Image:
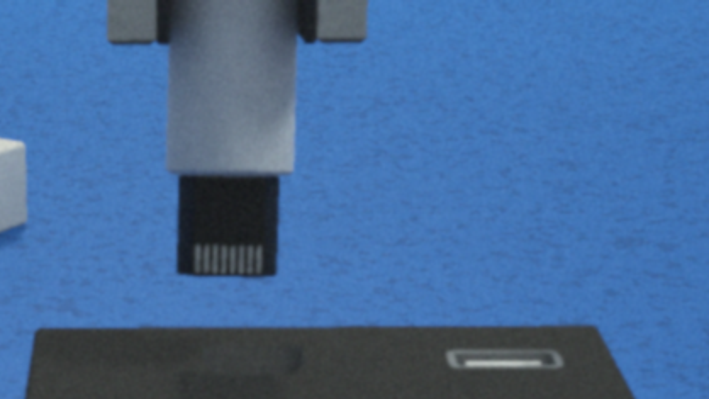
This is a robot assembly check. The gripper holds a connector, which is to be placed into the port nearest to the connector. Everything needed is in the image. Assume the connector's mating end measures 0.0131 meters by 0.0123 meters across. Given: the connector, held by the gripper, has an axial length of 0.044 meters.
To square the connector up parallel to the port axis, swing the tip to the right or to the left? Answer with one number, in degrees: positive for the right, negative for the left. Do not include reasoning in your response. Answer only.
+1

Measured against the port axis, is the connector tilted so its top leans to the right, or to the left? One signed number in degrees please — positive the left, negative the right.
-1

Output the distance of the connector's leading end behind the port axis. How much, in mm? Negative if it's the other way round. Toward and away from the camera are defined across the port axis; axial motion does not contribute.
+2.4

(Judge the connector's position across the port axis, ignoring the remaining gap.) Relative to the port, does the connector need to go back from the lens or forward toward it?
Forward toward the lens, 2.4 mm.

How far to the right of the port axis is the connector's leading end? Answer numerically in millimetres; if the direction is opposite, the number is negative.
-3.7

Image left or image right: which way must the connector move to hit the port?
Image right

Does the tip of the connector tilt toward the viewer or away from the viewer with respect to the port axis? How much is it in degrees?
Toward, 14°

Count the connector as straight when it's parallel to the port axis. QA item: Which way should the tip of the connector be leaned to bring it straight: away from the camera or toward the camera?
The tip should be leaned 14° away from the camera.
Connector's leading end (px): (226, 274)
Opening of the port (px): (253, 360)
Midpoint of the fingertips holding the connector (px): (234, 38)
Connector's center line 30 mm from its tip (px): (232, 43)
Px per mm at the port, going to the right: 7.6
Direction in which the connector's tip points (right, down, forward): [-0.01, 0.99, 0.12]
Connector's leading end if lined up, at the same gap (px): (255, 280)
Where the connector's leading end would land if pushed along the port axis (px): (225, 354)
